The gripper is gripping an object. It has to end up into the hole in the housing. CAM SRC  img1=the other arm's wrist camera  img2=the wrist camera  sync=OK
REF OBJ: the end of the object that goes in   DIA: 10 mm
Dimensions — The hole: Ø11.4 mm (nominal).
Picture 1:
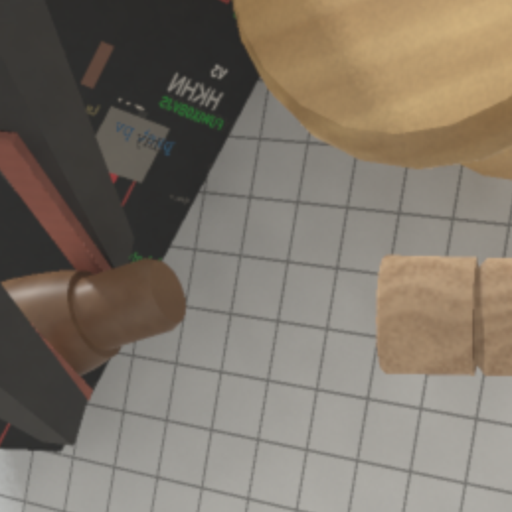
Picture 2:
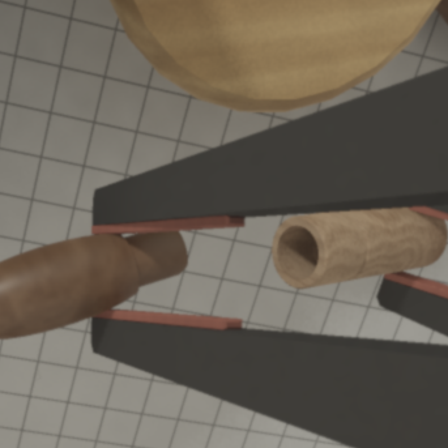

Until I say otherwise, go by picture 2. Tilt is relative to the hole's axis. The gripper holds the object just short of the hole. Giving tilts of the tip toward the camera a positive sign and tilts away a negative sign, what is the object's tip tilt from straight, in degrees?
+19°

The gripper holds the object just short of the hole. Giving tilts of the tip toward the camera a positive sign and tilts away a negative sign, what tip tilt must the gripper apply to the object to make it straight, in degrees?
-19°

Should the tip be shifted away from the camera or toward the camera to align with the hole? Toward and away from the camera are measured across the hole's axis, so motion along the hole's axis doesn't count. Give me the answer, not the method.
Toward

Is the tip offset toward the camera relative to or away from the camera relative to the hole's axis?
Away

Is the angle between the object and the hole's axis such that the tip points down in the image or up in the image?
Up

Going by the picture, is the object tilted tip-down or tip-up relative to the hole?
tip-up
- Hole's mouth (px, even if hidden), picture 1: (383, 314)
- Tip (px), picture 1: (168, 291)
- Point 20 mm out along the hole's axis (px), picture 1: (226, 310)
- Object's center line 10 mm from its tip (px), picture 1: (101, 312)
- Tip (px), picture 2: (178, 248)
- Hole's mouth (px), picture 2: (297, 253)
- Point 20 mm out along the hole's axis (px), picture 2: (225, 263)
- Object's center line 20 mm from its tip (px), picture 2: (81, 278)
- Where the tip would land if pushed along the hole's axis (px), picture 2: (284, 234)
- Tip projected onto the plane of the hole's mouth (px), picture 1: (387, 297)
